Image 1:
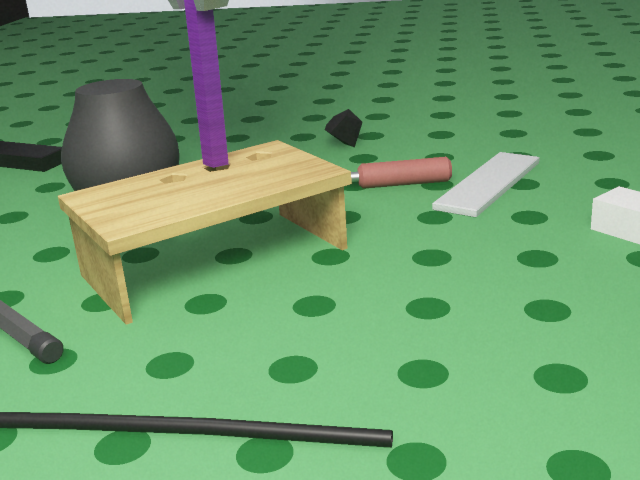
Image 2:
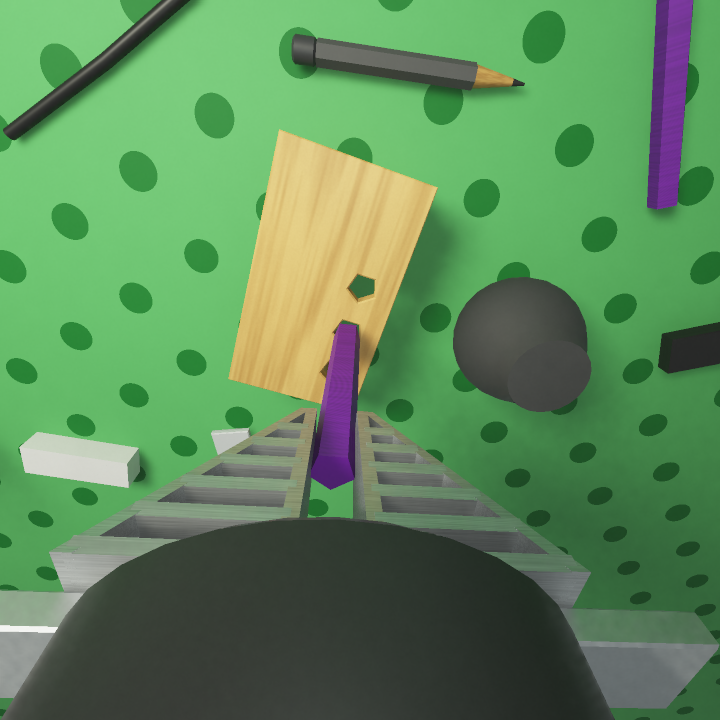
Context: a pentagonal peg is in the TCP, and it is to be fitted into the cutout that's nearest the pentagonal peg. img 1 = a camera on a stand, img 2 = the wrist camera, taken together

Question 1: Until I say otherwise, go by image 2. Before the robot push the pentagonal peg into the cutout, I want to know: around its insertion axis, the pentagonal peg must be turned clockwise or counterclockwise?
Clockwise

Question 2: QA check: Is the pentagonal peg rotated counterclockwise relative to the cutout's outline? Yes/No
Yes

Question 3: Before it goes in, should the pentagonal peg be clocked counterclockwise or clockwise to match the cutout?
clockwise
